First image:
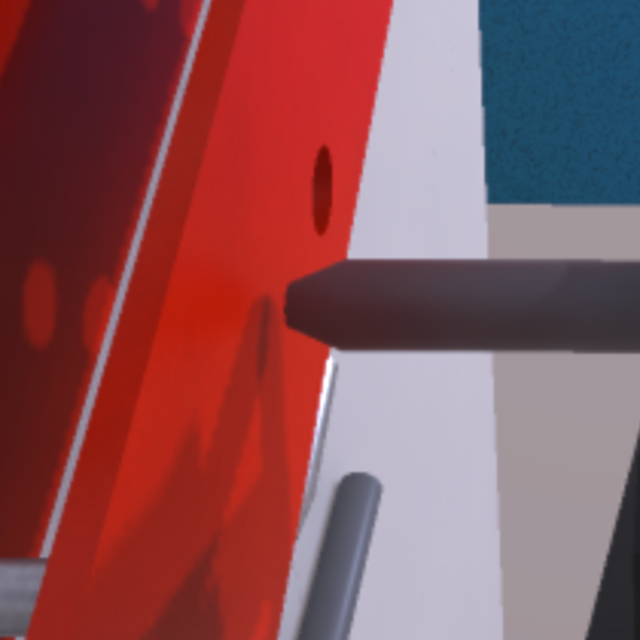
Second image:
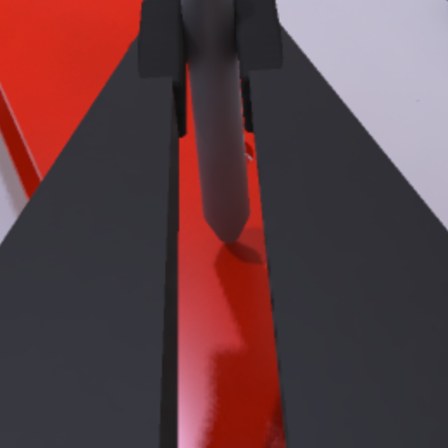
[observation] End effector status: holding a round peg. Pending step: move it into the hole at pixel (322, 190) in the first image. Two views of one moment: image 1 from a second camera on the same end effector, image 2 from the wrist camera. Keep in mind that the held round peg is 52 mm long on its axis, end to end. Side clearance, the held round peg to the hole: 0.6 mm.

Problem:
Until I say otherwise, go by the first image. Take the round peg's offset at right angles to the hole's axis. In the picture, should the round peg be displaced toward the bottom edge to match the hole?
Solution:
No
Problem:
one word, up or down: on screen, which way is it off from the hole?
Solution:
down
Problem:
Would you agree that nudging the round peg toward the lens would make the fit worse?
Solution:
Yes
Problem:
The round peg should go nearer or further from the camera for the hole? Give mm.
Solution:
Further, 20.6 mm.
